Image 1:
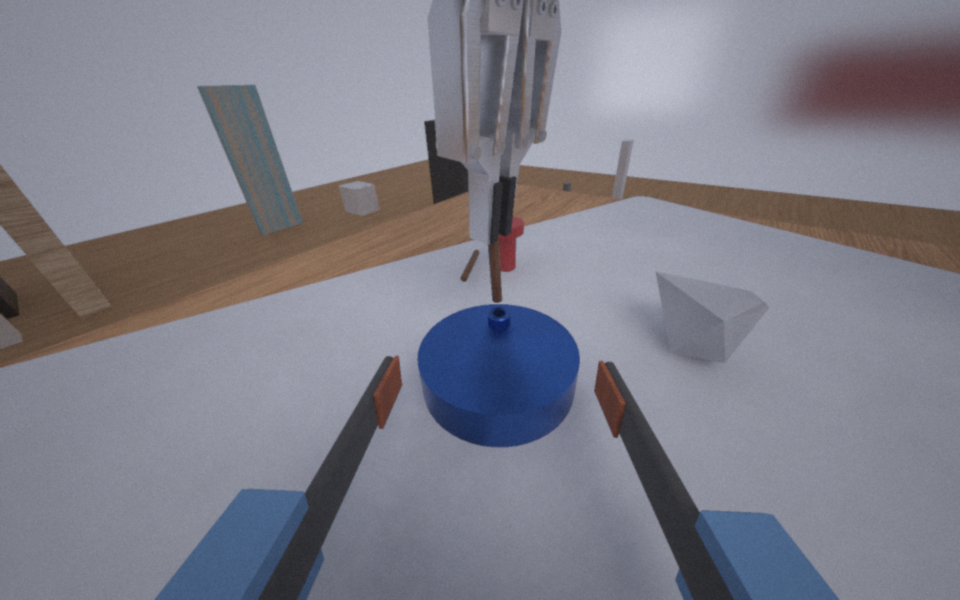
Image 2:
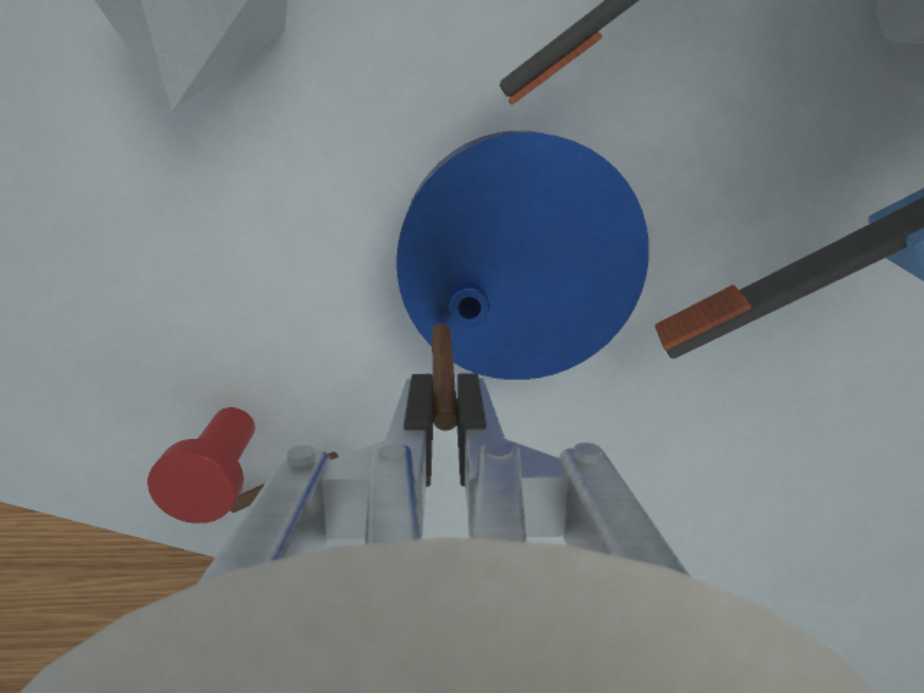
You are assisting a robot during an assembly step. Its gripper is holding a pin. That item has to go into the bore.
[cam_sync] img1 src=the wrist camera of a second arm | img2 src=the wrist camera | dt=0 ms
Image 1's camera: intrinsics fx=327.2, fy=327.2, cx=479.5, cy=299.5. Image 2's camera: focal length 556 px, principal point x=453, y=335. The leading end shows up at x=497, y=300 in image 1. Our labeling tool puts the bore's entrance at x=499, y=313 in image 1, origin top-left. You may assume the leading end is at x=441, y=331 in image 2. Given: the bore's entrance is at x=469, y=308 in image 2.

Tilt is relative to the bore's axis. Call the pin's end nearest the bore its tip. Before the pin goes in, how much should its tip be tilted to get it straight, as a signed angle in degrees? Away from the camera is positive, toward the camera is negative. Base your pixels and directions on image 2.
+2°
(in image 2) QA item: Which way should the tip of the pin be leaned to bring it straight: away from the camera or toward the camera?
The tip should be leaned 2° away from the camera.
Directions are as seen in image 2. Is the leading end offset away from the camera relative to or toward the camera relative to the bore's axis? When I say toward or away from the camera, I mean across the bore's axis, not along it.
away
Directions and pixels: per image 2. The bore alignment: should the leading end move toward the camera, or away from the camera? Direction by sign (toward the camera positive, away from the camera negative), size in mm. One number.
7
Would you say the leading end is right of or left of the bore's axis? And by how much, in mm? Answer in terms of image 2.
9 mm left
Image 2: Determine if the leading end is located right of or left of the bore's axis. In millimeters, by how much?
9 mm left
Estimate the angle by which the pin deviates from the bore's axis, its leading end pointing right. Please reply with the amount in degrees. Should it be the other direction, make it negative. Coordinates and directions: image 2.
-1
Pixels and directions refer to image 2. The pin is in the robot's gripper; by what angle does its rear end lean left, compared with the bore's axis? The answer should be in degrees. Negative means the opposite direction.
-1
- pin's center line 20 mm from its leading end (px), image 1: x=495, y=268
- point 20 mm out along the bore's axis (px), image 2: x=472, y=332
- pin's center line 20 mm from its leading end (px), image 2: x=442, y=361
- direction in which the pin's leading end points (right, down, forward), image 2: [-0.04, -0.41, 0.91]
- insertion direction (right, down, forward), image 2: [-0.02, -0.38, 0.93]
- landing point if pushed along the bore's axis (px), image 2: x=441, y=331
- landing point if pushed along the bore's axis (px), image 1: x=497, y=301
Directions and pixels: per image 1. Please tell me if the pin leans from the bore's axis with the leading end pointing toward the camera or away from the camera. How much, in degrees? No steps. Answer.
0°
